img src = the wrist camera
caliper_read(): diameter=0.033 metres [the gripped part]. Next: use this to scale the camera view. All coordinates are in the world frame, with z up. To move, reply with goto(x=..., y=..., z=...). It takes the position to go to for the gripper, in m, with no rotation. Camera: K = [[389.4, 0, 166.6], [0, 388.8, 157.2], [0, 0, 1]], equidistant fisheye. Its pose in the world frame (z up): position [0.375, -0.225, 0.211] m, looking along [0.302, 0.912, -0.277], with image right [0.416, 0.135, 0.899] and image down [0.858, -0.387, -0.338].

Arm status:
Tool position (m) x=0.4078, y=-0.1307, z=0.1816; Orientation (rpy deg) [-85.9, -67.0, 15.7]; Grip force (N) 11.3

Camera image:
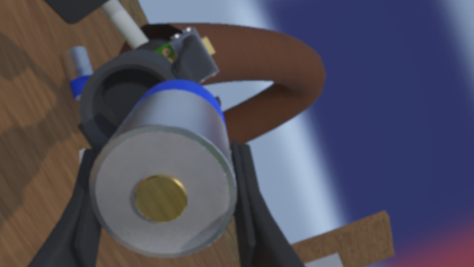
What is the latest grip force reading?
11.3 N

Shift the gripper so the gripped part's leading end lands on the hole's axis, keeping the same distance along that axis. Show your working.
Now at x=0.4078, y=-0.1307, z=0.1816
Move by x=-0.0094, y=-0.0019, z=-0.0169
x: 0.4078 - 0.0094 = 0.3984
y: -0.1307 - 0.0019 = -0.1326
z: 0.1816 - 0.0169 = 0.1647
Final answer: goto(x=0.3984, y=-0.1326, z=0.1647)
